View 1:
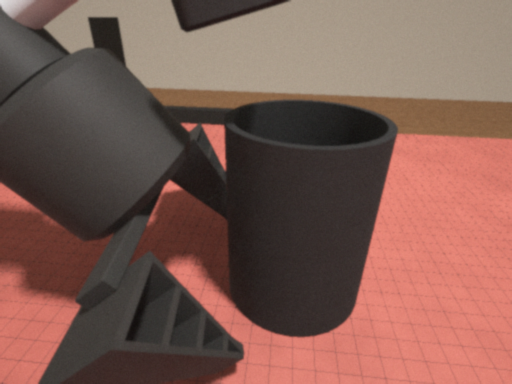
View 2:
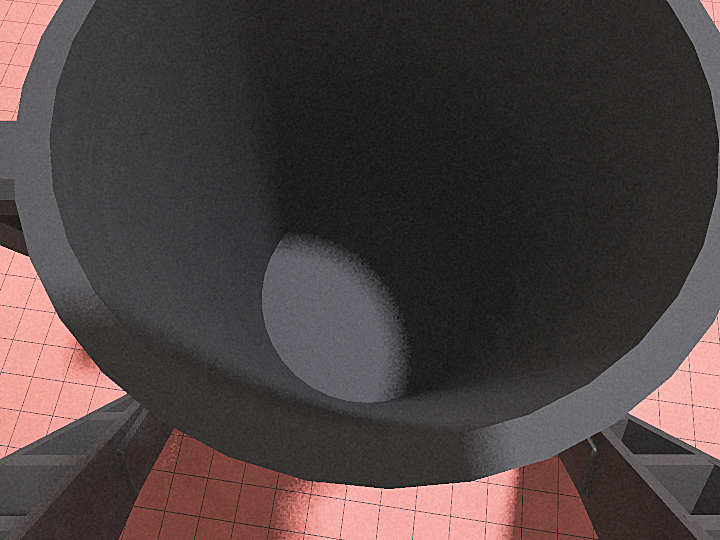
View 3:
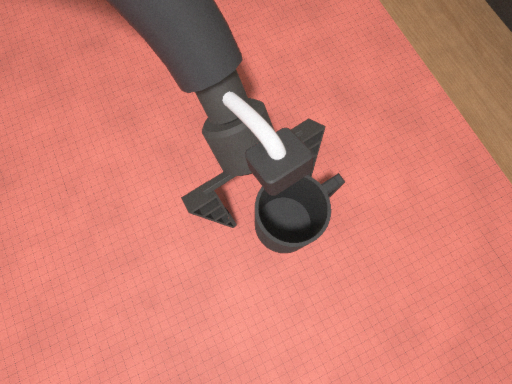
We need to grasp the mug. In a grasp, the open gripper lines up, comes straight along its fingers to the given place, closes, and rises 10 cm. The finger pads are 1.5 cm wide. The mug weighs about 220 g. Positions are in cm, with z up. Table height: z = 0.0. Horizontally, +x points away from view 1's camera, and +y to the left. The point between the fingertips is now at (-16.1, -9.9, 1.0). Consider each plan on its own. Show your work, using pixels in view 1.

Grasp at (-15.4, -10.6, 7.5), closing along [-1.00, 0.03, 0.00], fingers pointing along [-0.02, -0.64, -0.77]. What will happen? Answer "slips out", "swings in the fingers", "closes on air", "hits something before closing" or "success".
Open fingertips: (234, 218) and (249, 126)
Their height above the table: 7.5 cm
Way in: clear.
The fingers overlap it by 2.1 cm from their tips.
They meet a corner or a slope.
That's too steep for friction to hold.
Answer: slips out

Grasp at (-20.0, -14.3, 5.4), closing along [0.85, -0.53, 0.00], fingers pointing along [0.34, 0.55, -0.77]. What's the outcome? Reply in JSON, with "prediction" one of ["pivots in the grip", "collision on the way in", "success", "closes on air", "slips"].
Open fingertips: (270, 357) and (369, 196)
Their height above the table: 5.4 cm
Way in: a finger hits the mug at (367, 181).
Answer: {"prediction": "collision on the way in"}

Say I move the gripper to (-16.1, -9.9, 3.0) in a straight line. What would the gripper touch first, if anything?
Path of the gripper's tip: (233, 266) to (232, 238)
Height above the table: 1.0 cm to 3.0 cm
Nothing is in the way.
Answer: Nothing
